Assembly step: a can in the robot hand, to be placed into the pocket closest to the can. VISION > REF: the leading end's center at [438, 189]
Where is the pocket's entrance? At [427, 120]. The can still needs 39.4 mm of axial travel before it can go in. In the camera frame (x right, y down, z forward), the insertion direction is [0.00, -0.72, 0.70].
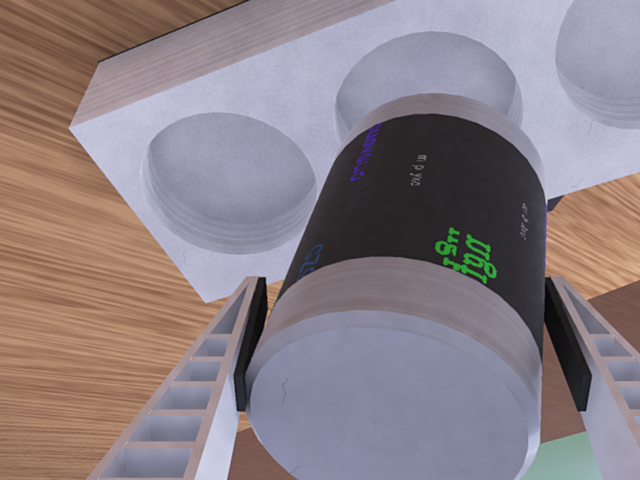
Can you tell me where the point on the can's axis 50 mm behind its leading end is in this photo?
[410, 316]

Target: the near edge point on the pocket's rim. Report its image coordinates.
[419, 32]

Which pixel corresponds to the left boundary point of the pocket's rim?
[334, 132]

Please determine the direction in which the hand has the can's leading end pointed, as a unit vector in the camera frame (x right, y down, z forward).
[0.18, -0.65, 0.74]

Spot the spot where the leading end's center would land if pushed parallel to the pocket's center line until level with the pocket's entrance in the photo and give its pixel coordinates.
[430, 106]

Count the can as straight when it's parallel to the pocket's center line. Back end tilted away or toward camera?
toward

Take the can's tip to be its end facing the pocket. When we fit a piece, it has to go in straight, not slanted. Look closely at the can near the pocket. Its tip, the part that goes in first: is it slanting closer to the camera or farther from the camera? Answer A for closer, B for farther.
B

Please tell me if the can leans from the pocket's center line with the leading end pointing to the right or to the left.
right

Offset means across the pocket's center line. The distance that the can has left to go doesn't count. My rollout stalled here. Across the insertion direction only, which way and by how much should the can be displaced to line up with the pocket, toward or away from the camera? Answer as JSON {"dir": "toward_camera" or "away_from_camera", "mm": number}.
{"dir": "away_from_camera", "mm": 4.7}

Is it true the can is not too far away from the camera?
Yes

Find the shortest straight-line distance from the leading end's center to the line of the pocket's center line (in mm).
4.8 mm
